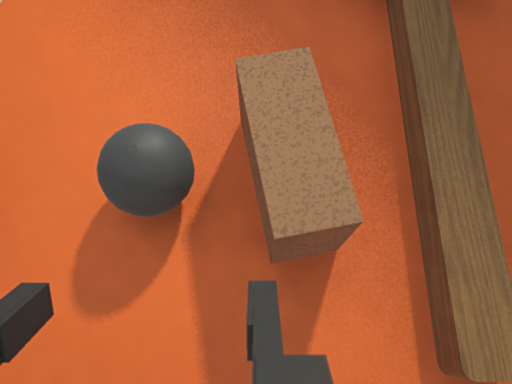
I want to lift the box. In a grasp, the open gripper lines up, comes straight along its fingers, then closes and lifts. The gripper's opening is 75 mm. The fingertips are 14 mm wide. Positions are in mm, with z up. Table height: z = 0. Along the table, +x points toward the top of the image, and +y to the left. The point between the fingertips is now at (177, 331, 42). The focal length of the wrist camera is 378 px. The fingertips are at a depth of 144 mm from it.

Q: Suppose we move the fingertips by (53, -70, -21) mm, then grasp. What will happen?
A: It's held firmly, and lifts cleanly.

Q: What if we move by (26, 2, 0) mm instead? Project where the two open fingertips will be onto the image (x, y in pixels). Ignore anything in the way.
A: (58, 231) and (243, 229)

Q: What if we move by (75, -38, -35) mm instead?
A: (182, 159) and (321, 157)

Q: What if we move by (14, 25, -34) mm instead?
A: (41, 274) and (197, 273)

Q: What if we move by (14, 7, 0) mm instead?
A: (42, 261) and (231, 259)

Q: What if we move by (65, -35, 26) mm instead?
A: (141, 113) and (339, 110)
